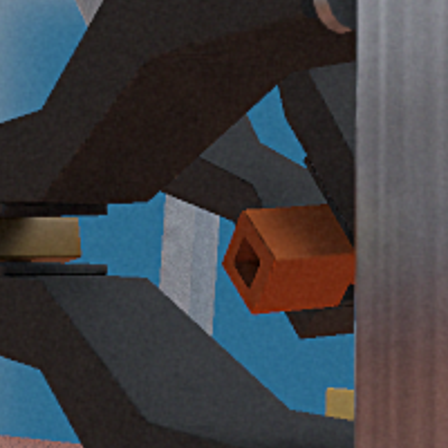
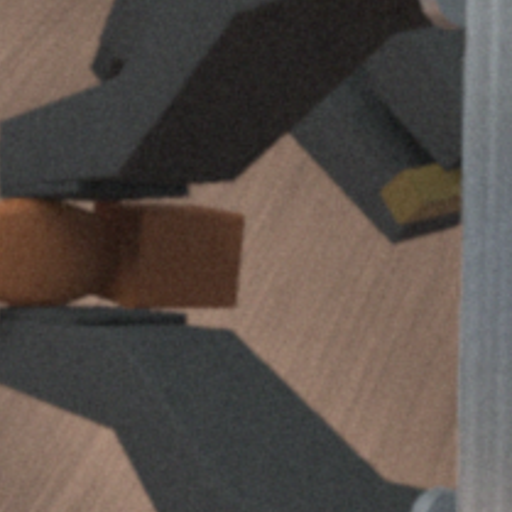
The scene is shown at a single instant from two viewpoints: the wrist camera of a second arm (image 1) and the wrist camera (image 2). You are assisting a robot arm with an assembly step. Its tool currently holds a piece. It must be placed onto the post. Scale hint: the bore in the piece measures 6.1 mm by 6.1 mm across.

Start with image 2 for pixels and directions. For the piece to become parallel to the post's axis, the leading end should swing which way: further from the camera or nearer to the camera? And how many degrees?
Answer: further, 2.1 degrees

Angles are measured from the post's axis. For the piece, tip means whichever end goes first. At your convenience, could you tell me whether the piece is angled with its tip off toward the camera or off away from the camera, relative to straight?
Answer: Toward

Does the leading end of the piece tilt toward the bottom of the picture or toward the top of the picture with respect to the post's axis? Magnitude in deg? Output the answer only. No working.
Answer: down, 11.2 degrees

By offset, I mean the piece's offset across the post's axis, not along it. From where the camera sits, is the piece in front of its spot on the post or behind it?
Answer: behind

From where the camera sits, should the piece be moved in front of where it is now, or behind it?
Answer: in front

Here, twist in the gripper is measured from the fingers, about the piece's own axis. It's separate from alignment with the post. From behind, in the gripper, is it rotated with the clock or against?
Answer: with

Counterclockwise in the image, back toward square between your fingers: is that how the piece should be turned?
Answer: Yes

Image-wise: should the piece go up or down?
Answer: Up
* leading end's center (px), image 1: (246, 262)
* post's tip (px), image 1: (69, 240)
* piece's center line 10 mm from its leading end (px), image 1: (304, 257)
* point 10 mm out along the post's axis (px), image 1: (129, 240)
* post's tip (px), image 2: (401, 197)
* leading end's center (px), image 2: (214, 255)
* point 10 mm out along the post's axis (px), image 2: (348, 209)
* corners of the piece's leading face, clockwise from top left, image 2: (192, 204), (247, 213), (237, 309), (184, 293)
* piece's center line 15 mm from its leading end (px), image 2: (112, 253)
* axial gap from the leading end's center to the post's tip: 32 mm
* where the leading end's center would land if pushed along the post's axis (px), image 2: (390, 215)
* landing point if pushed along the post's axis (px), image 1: (68, 264)

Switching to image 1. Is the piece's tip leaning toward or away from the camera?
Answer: It's leaning away from the camera.

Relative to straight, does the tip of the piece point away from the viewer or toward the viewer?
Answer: away

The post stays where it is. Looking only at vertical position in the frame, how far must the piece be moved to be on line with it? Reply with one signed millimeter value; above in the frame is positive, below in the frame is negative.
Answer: +3 mm

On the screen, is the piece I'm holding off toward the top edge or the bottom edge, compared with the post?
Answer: bottom
